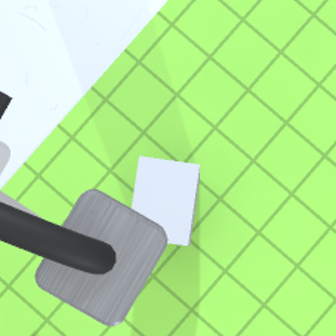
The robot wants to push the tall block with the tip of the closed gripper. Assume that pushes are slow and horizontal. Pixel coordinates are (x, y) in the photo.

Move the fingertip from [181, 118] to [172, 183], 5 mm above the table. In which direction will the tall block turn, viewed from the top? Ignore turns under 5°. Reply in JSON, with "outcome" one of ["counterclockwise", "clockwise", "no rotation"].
{"outcome": "no rotation"}
